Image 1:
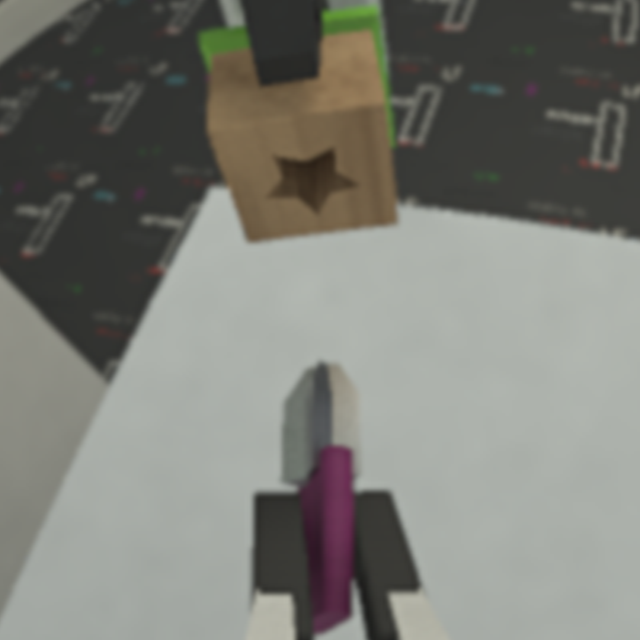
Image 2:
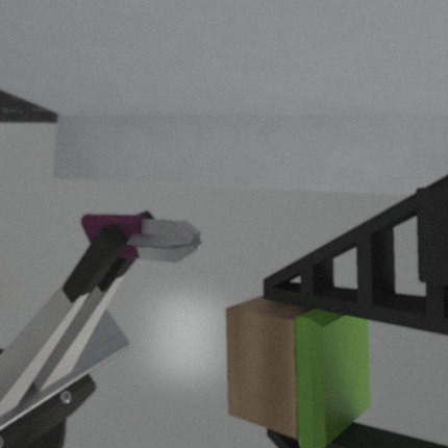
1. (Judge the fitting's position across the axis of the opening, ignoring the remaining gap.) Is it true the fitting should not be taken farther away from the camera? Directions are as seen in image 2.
No

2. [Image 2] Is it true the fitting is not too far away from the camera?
Yes

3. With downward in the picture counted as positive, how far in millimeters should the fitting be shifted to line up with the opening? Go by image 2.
+24.1 mm

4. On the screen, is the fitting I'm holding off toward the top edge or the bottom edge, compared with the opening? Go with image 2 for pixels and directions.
top

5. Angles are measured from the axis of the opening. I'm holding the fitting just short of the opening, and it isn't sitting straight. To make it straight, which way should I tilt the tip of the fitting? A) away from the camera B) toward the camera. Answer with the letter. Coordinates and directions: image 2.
B

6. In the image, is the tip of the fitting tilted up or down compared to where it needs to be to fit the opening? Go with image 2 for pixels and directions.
up
